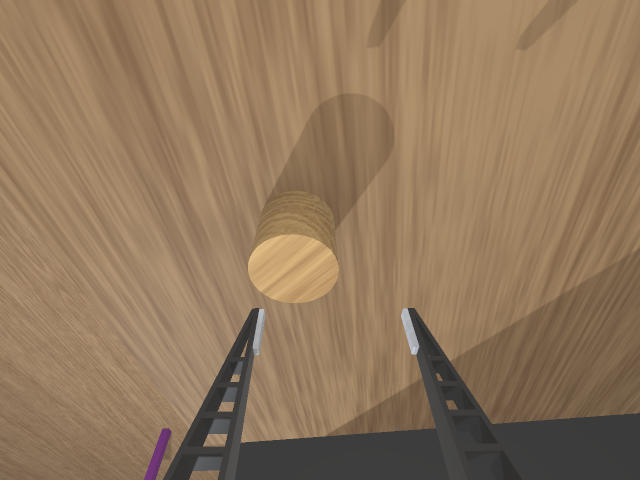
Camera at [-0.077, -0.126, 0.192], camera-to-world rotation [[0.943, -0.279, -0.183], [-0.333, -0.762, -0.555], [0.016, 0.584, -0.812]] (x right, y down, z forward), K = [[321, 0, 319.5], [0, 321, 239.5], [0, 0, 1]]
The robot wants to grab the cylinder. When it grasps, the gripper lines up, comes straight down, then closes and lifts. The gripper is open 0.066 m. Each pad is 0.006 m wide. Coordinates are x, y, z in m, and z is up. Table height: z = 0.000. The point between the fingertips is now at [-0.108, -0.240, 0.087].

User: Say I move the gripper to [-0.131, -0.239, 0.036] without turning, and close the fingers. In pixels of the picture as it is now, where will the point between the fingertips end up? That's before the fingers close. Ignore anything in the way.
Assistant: [293, 256]

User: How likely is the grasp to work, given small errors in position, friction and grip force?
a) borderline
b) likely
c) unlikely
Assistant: b

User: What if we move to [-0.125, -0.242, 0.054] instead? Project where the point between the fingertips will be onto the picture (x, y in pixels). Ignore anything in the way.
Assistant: [304, 275]

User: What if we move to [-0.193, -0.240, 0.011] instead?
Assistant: [216, 259]

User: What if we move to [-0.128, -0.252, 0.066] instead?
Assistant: [304, 305]

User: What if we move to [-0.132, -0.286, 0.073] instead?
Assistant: [319, 351]
